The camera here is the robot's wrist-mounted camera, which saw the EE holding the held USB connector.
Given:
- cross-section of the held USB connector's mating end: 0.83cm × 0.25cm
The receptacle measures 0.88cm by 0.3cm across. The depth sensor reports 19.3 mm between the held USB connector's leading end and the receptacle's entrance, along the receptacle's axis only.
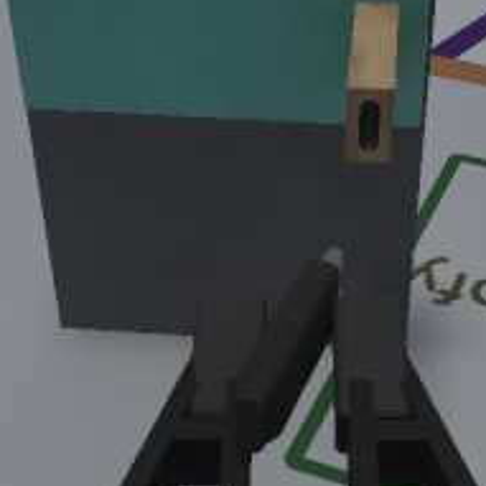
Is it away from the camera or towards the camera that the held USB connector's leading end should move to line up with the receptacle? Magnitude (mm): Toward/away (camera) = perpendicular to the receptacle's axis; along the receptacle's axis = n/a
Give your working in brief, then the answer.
Tip at (332,273), receptacle at (369,125)
Gap along the axis ≈ 19.3 mm
Pushed straight in, it lands at (340,194)
Its miss has a component of 70.8 px away from the camera
Scale that way ≈ 5.54 px/mm
Offset = 70.8 / 5.54 = 12.8 mm
Final answer: 12.8 mm towards

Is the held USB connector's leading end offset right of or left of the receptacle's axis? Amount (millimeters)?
3.4 mm left

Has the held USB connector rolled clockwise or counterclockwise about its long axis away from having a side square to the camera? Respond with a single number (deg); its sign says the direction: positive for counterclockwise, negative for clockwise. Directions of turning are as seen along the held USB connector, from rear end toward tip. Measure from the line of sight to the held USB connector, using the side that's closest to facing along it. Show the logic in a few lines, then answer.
Across its tip, its midline runs from (324,272) to (341,274)
Square to the camera, that would run from (325,269) to (340,277)
So it's rolled about 23° counterclockwise
Final answer: 23

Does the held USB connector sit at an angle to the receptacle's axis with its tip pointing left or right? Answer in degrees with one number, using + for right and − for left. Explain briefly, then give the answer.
Tip at (332,273)
30 mm back along its center line: (274,377)
If it were straight, that would be at (317,429)
The difference has a component of 46.2 px left
At about 8.33 px/mm, that's 46.2 / 8.33 = 5.5 mm
Its rear end leans asin(5.5 / 30) = 11° that way, so its tip points right
Final answer: 11

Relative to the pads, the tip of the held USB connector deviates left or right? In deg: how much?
15° right

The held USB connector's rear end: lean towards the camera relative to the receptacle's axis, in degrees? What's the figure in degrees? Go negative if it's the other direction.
13

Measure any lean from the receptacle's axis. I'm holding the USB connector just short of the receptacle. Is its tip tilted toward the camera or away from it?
Away from the camera.

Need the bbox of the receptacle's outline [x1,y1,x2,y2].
[358, 100, 380, 150]

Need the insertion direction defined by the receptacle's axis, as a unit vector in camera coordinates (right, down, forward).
[0.08, -0.62, 0.78]

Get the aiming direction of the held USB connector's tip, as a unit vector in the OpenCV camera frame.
[0.26, -0.40, 0.88]

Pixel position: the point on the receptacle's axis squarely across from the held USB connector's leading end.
(363,202)
